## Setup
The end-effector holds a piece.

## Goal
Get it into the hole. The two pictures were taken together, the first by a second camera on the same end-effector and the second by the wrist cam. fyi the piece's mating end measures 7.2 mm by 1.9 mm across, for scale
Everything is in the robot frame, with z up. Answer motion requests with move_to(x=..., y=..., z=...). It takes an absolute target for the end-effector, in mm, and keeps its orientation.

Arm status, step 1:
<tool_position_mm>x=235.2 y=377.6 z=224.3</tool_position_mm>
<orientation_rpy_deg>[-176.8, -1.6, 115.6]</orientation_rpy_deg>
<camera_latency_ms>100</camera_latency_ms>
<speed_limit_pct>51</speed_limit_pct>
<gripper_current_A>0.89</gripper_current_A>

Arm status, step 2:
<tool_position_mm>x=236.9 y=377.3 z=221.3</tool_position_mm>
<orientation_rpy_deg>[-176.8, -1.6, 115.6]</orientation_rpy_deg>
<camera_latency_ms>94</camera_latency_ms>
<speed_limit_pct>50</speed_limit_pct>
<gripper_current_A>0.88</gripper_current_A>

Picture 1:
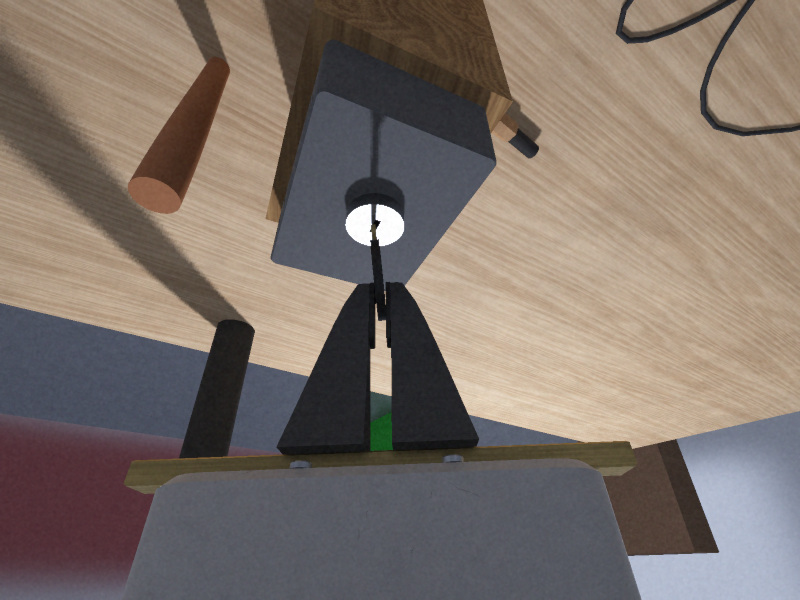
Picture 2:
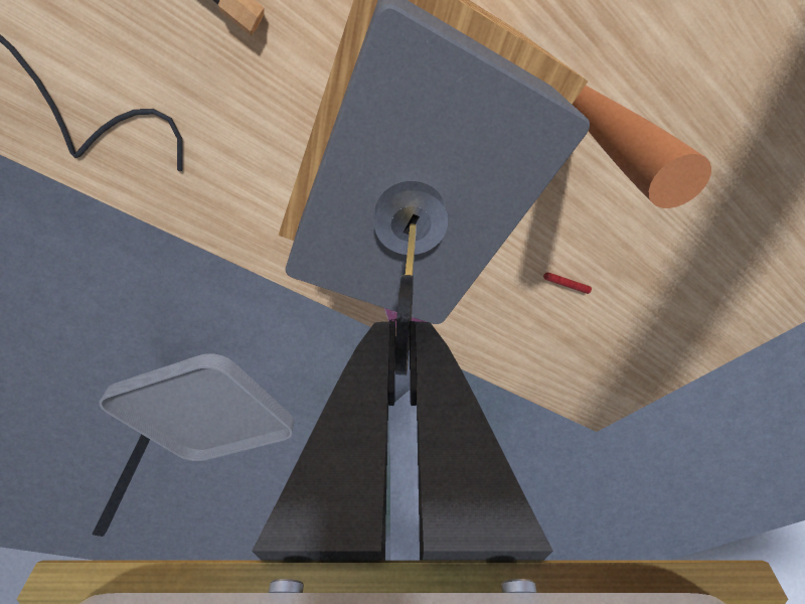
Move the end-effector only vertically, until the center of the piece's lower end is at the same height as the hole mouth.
move_to(x=236.9, y=377.3, z=220.8)

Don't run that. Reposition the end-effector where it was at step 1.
move_to(x=235.2, y=377.6, z=224.3)
